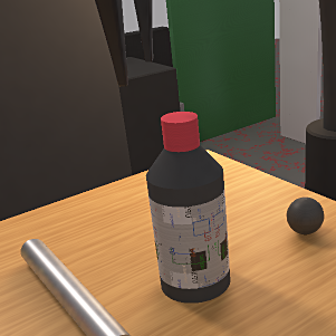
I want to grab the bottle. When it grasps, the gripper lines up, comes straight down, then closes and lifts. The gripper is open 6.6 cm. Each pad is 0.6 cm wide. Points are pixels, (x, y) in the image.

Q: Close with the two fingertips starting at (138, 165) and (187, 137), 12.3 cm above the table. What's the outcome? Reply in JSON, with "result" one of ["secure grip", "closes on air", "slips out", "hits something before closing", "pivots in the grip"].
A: {"result": "slips out"}
